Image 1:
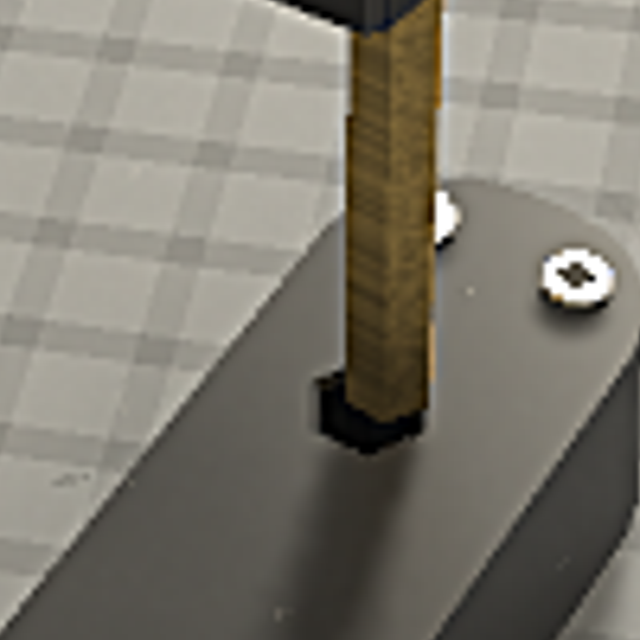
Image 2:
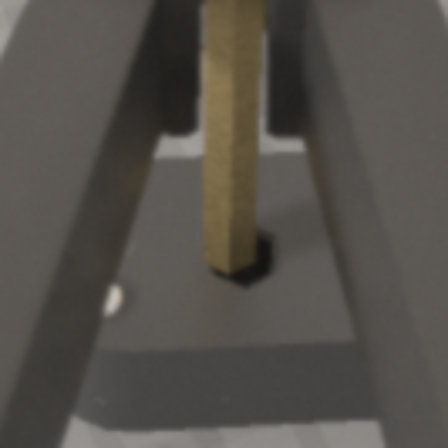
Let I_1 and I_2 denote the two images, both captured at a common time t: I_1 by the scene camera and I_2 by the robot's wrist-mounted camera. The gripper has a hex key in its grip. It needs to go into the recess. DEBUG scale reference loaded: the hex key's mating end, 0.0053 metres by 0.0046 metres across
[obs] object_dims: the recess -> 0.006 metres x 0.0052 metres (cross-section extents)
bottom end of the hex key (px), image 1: (387, 389)
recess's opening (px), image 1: (368, 406)
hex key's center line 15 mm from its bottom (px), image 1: (391, 200)
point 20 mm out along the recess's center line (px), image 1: (358, 150)
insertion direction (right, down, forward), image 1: [0.12, 0.76, 0.63]
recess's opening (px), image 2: (245, 255)
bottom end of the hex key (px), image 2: (229, 250)
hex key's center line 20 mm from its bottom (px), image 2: (232, 118)
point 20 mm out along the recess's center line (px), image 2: (254, 129)
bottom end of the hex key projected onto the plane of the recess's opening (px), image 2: (229, 251)
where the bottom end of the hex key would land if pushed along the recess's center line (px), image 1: (388, 392)

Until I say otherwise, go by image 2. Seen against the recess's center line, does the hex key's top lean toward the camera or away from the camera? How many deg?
1.6 degrees away

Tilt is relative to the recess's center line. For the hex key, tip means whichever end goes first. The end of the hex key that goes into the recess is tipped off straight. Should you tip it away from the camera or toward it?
away

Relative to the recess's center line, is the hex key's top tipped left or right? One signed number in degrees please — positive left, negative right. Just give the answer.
1.3

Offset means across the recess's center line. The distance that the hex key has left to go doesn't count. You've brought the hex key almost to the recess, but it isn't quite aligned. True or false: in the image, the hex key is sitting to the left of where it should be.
True

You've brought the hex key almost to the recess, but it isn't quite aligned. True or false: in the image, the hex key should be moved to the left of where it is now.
False

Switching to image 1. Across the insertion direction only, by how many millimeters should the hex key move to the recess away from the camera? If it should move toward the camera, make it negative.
-1 mm

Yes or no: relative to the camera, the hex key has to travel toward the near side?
Yes
